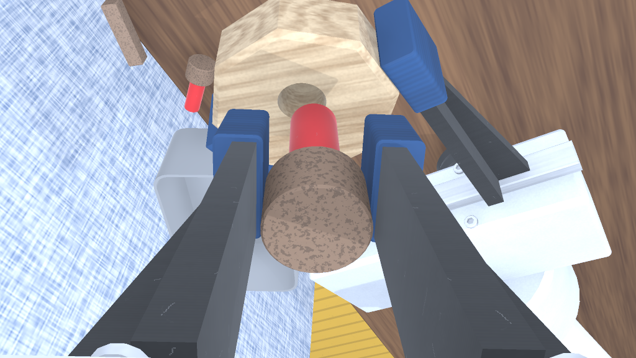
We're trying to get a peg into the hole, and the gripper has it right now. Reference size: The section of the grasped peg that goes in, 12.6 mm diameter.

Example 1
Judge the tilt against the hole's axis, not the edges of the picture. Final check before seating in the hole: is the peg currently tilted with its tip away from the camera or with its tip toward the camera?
It is tilted with its tip 17° away from the camera.
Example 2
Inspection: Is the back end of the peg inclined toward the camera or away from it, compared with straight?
The back end is inclined 17° toward the camera.
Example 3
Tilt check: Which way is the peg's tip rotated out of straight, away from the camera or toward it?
The tip is rotated 17° away from the camera.
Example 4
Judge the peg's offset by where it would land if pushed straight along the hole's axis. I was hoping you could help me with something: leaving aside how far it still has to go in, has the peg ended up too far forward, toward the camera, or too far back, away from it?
back
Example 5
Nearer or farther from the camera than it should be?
farther
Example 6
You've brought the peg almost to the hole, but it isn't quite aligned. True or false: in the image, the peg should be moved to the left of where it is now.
True
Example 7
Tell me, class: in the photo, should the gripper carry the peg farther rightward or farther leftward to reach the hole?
It should carry it farther leftward.
